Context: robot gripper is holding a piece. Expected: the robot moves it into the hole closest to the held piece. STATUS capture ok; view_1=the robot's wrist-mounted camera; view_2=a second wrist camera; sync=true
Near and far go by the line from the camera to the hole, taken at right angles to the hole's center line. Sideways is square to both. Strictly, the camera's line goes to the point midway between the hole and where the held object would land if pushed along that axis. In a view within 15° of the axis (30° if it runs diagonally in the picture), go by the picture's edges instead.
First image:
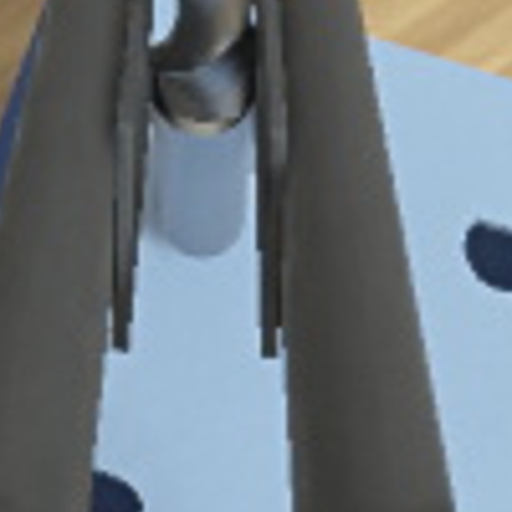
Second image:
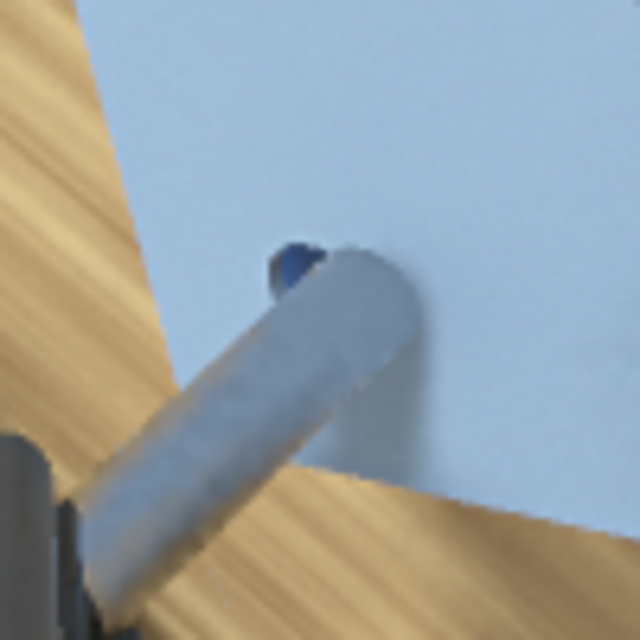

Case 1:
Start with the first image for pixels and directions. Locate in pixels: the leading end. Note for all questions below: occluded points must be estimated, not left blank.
(201, 214)
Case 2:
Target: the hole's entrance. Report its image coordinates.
(206, 153)
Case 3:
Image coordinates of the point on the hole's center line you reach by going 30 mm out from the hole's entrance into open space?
(208, 49)
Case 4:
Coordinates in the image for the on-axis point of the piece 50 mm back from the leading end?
(203, 40)
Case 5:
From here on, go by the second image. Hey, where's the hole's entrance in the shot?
(316, 294)
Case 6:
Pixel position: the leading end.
(374, 292)
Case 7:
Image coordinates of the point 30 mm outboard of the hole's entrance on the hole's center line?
(81, 507)
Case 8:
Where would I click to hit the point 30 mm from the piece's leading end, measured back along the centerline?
(143, 513)
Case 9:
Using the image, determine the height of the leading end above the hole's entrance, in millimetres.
0.7 mm
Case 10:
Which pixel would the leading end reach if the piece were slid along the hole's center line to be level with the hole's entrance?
(379, 288)
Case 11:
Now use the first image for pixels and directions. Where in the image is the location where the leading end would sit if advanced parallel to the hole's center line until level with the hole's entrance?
(201, 216)
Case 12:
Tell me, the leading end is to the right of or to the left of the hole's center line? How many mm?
left, 0.3 mm
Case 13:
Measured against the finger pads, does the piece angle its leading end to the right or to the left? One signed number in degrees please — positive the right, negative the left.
0
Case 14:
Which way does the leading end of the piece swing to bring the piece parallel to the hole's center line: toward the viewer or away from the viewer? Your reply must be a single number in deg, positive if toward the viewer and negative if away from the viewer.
1
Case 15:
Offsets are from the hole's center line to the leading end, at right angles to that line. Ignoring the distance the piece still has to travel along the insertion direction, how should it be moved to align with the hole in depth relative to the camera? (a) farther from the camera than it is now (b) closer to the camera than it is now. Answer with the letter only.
a
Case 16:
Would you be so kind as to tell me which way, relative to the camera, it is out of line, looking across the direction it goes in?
Toward the camera
